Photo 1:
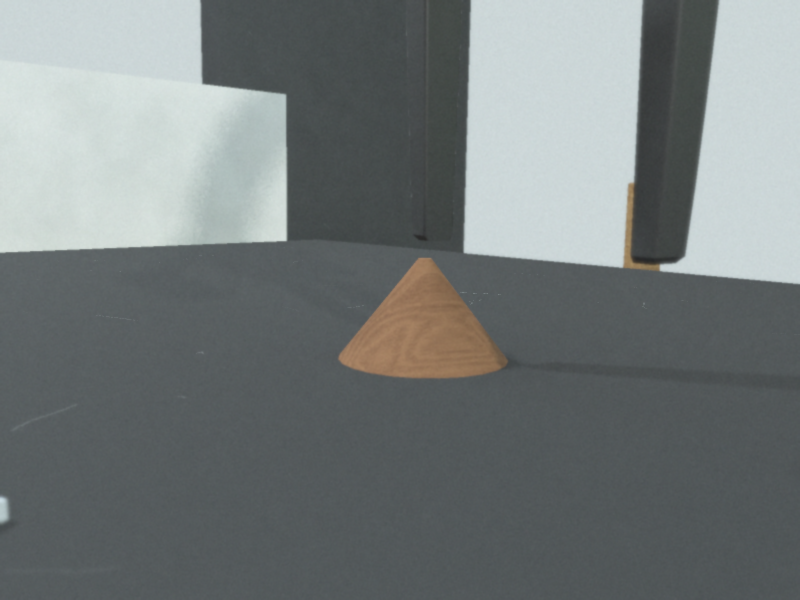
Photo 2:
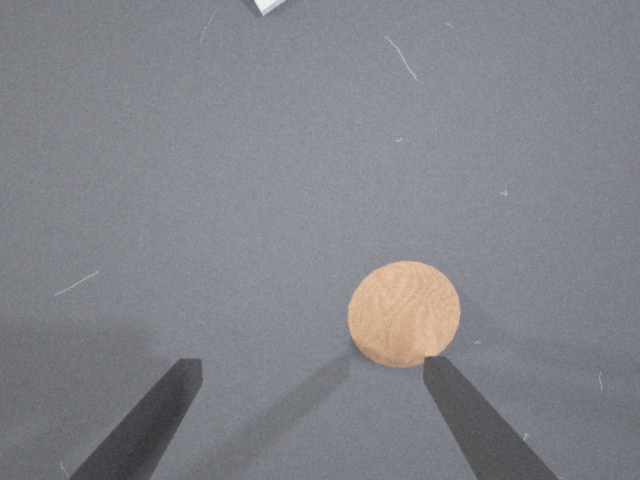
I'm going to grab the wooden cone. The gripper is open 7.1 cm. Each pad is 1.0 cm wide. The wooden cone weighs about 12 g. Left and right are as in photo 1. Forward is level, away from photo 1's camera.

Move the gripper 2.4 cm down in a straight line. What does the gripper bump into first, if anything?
The wooden cone
